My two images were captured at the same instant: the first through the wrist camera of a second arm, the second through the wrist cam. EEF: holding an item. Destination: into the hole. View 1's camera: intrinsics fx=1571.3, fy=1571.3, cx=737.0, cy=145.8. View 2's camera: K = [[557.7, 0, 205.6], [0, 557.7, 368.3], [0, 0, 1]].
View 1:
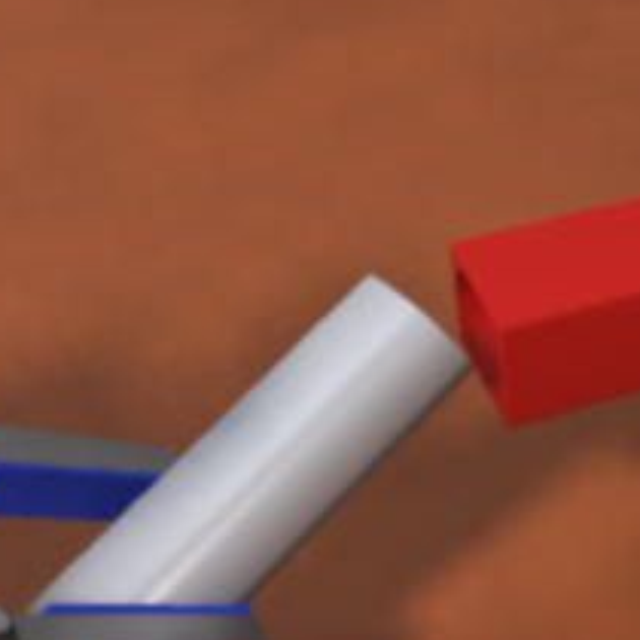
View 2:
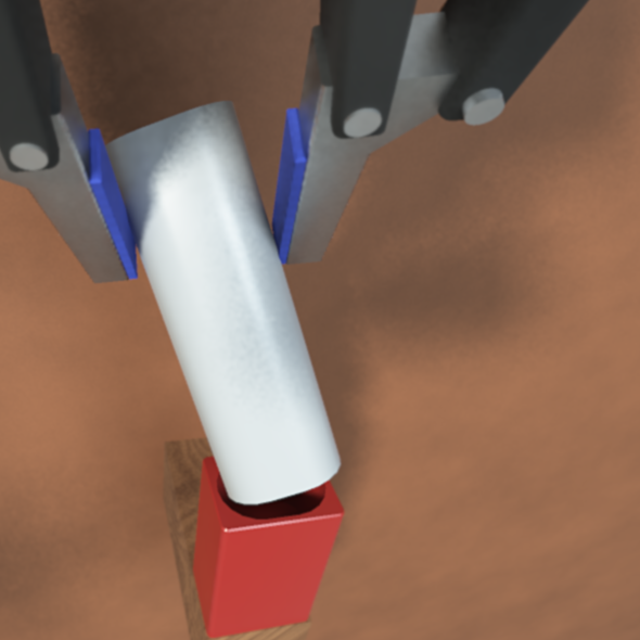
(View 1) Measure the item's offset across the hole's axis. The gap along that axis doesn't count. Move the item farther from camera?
Yes
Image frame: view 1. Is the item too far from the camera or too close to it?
Too close to the camera, by 3.9 mm.
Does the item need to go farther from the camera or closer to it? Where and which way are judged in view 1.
Farther from the camera, by 3.9 mm.
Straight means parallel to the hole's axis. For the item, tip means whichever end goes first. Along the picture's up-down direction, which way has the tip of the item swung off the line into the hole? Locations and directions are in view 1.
Upward
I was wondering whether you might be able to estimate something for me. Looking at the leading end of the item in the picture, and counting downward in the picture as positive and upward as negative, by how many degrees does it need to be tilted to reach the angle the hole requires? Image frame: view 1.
+31°
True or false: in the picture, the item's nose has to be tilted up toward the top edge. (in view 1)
False
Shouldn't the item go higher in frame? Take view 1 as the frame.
No
